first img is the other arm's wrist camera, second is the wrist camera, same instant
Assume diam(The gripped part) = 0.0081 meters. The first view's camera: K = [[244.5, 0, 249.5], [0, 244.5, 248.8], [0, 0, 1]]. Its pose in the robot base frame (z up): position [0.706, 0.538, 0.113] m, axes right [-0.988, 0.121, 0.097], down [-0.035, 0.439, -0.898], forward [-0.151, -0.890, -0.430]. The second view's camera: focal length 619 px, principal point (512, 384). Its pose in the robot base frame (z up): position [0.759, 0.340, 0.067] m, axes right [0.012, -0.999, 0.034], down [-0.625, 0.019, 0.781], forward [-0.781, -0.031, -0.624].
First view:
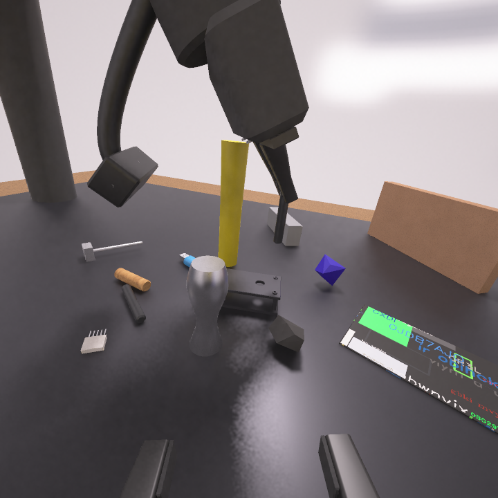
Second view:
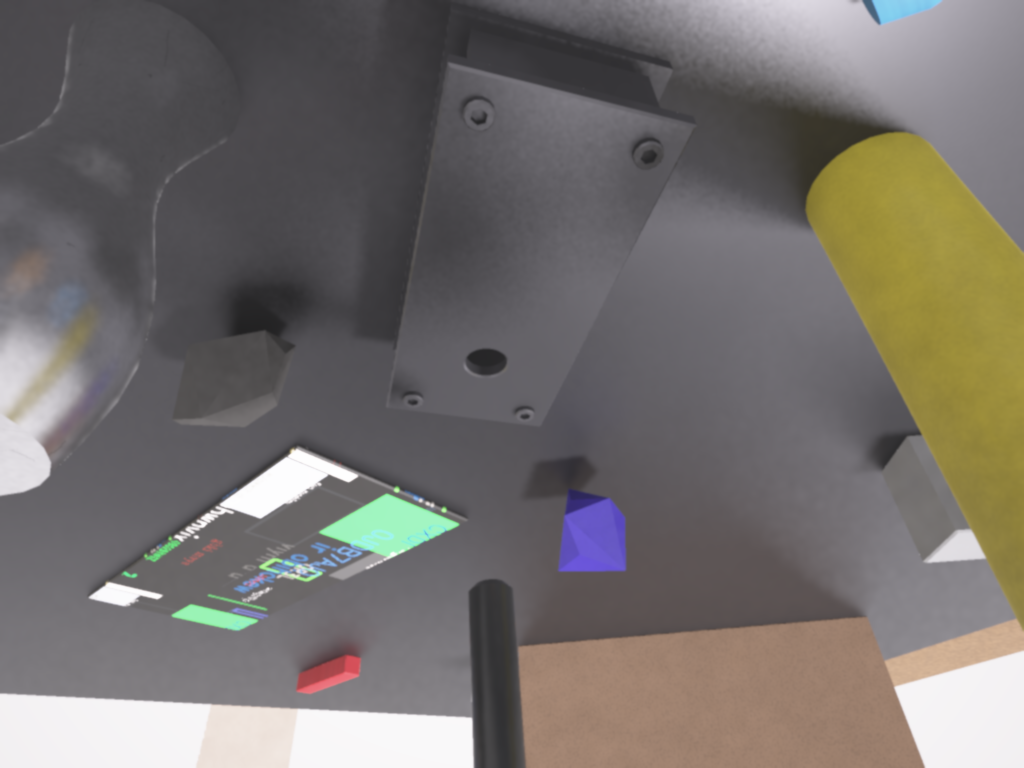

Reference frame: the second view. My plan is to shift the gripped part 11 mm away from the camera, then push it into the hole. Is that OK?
No. That move goes the wrong way. Swing the gripped part's rear end 2° left, pivoting on its tip. Shift the gripped part 11 mm toward the camera. Then slide it straight in.
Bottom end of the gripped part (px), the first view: (277, 242)
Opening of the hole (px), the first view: (260, 282)
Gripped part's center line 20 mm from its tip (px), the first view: (280, 221)
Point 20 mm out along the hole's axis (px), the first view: (262, 264)
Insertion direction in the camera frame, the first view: [-0.10, 0.90, 0.43]
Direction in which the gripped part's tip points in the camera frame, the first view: [-0.10, 0.91, 0.40]
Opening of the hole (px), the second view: (486, 363)
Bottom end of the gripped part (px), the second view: (490, 584)
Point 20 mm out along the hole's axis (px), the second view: (487, 443)
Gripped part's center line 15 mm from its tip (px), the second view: (495, 673)
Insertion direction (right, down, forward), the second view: [-0.03, -0.78, 0.62]
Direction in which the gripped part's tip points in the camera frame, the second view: [-0.07, -0.79, 0.61]
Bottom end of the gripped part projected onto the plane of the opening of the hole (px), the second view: (488, 395)
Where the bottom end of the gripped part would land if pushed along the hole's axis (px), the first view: (271, 282)

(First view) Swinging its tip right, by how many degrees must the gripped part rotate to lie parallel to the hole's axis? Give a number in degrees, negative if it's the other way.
0
